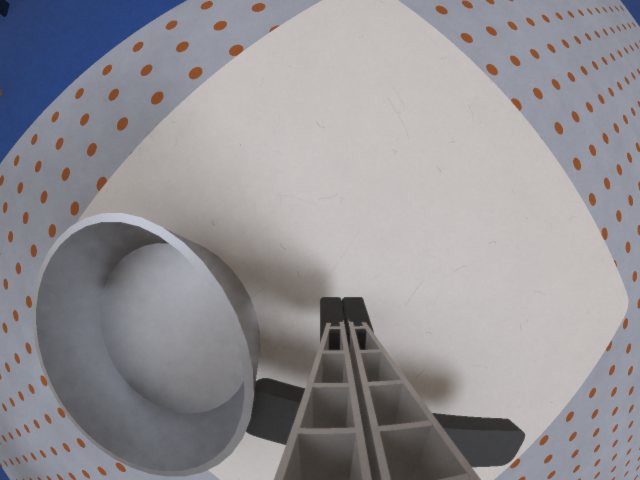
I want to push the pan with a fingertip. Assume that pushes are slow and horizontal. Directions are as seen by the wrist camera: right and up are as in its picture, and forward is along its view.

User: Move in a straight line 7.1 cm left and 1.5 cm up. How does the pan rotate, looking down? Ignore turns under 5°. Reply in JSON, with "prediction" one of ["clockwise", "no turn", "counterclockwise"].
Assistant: {"prediction": "counterclockwise"}

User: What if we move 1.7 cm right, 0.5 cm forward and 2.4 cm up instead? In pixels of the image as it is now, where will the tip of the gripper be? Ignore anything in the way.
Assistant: [378, 262]

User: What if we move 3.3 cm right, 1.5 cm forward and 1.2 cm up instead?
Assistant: [404, 284]

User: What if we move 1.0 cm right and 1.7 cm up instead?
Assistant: [364, 280]
